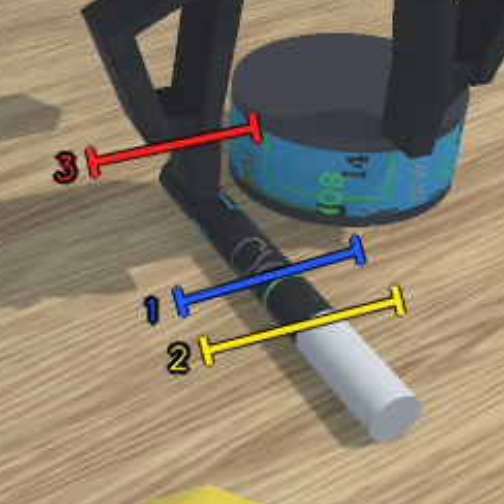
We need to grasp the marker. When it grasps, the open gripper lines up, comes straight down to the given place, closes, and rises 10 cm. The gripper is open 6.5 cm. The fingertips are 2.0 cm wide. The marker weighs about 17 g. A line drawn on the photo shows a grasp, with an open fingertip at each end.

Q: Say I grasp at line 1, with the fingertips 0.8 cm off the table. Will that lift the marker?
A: Yes.
